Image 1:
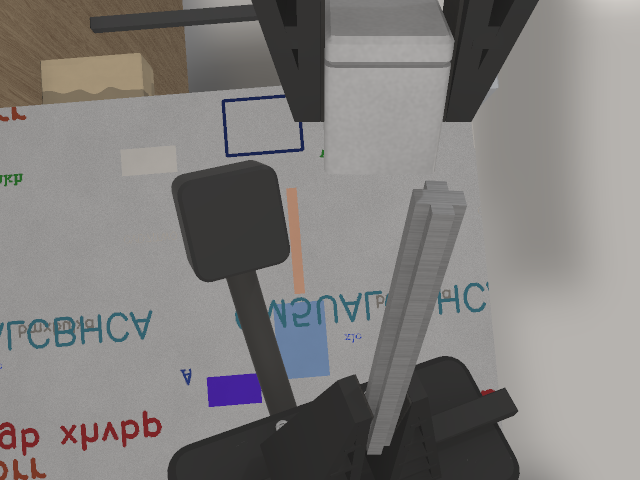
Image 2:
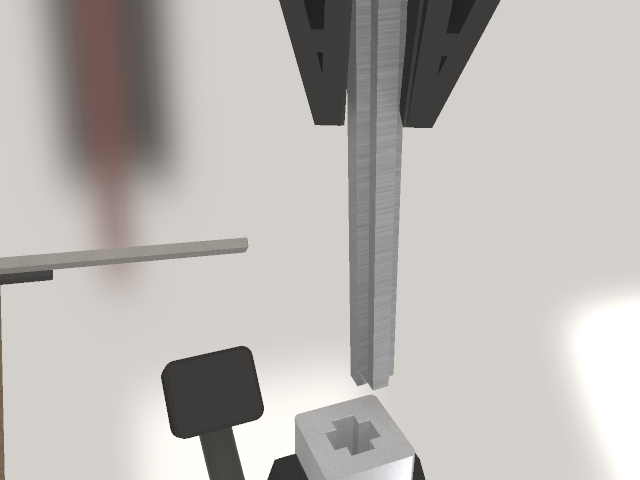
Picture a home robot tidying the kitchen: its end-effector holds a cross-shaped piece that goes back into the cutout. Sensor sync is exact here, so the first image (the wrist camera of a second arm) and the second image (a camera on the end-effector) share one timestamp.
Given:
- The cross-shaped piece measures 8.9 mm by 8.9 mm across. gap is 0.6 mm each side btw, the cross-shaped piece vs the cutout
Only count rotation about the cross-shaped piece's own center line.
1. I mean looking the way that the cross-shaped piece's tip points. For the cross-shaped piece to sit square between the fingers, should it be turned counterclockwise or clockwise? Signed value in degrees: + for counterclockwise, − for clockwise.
-21

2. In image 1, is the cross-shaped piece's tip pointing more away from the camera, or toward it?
toward

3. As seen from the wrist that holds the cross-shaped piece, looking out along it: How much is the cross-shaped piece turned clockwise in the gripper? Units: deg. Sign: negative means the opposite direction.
-21

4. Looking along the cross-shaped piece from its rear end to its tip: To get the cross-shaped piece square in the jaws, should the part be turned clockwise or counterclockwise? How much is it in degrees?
clockwise, 21°

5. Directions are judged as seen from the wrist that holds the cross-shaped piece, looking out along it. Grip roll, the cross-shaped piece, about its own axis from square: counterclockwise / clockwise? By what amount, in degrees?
counterclockwise, 21°
